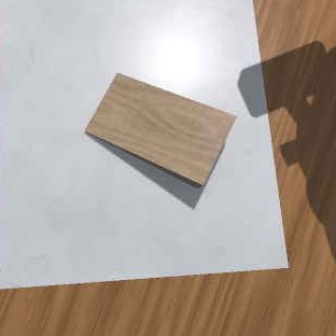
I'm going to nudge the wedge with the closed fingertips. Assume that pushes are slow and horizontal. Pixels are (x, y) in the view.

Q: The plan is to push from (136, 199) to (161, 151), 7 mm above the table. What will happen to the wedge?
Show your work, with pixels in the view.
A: In the view, it goes mostly up.
The center of mass is at (171, 134).
The push's line passes through the center of mass.
Pushing up, through the center of mass, slides it with almost no turn.
Answer: It slides along with almost no turn.
